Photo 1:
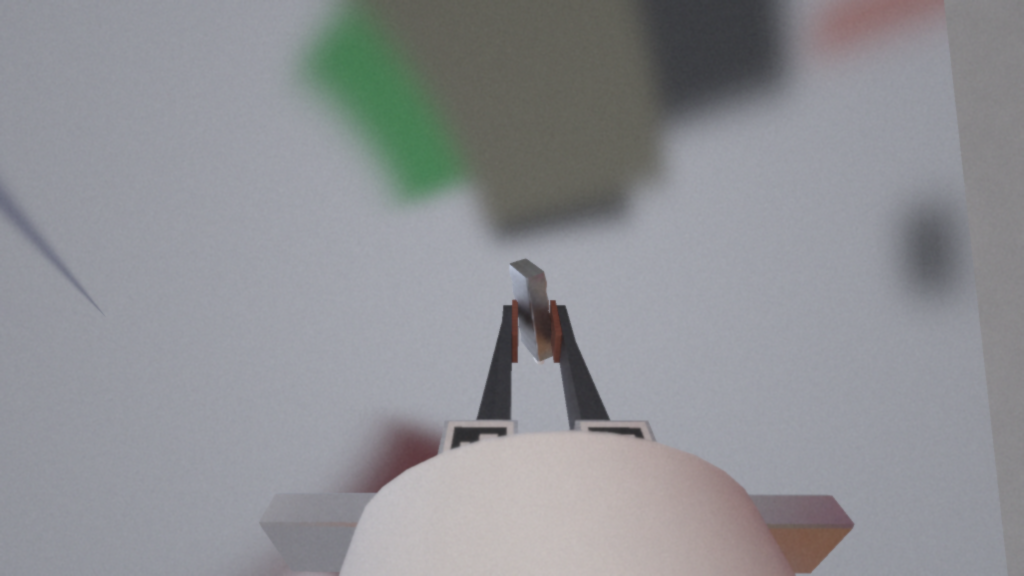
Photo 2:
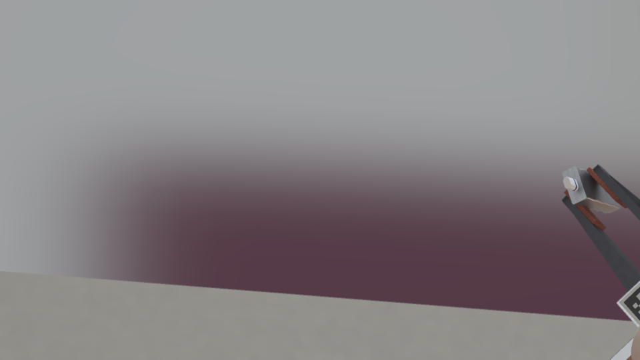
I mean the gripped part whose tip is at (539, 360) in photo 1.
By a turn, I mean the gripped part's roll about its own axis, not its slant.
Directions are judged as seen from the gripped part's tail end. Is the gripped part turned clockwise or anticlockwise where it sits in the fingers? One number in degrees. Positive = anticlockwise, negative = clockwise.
24
